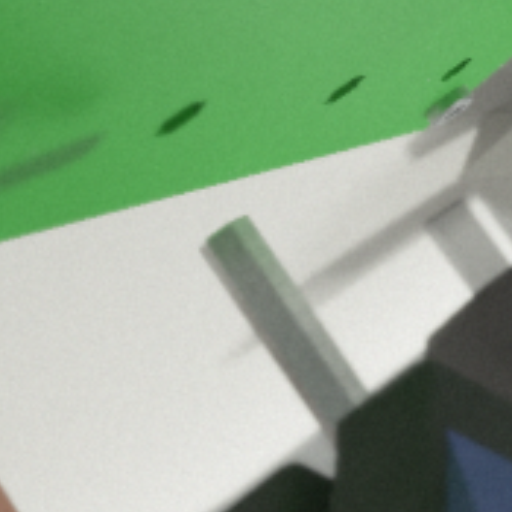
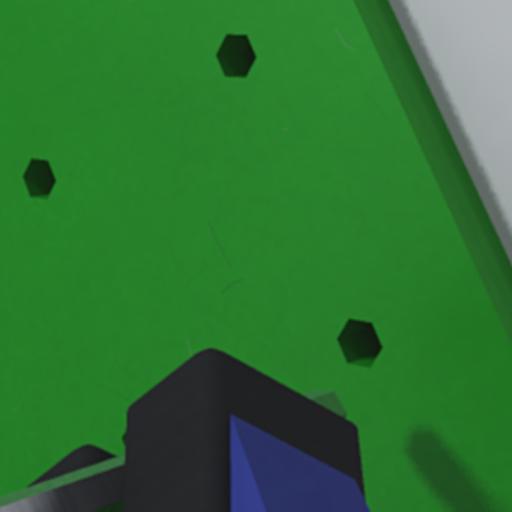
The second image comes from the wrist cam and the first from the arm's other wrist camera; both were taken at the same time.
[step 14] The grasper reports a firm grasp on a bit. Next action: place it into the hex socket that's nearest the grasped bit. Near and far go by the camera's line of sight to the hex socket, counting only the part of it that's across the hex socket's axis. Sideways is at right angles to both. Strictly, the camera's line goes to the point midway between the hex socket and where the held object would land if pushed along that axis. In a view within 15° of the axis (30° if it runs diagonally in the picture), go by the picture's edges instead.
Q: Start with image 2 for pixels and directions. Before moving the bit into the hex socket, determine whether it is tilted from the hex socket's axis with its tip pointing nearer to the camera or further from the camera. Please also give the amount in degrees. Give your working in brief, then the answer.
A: Tip at (326, 412)
20 mm back along its center line: (144, 479)
If it were straight, that would be at (140, 490)
The difference has a component of 6.9 px nearer to the camera
At about 13.72 px/mm, that's 6.9 / 13.72 = 0.5 mm
Its rear end leans asin(0.5 / 20) = 1° that way, so its tip points further from the camera
=> 1° further
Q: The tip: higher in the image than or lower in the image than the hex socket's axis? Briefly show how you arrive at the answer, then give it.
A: Tip at (326, 412), hex socket at (359, 343)
Gap along the axis ≈ 7.4 mm
Pushed straight in, it lands at (380, 390)
Its miss has a component of 51.2 px toward the bottom of the picture
Scale that way ≈ 14.48 px/mm
Offset = 51.2 / 14.48 = 3.5 mm
=> lower
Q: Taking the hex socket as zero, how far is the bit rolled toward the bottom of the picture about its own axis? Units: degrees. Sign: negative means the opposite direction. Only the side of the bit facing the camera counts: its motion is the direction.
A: -10
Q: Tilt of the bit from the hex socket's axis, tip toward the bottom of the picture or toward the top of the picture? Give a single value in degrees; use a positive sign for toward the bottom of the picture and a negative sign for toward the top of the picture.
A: +1
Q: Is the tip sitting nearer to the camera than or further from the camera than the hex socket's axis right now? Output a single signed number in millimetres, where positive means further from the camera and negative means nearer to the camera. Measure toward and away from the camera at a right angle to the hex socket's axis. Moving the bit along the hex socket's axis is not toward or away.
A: -0.2
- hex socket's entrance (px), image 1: (180, 118)
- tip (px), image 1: (221, 230)
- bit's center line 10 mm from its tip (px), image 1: (325, 381)
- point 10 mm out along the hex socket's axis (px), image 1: (279, 257)
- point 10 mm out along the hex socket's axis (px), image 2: (284, 370)
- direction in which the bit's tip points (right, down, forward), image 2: [0.57, 0.02, 0.82]
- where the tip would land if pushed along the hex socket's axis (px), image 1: (147, 125)
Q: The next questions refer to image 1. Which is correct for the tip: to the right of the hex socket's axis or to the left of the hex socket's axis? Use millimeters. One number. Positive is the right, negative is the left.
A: -1.7
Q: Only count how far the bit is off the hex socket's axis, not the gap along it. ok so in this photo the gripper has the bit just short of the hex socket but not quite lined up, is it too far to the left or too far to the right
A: too far to the left
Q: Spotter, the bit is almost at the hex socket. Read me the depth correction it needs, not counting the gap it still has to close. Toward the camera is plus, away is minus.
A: -3.1 mm
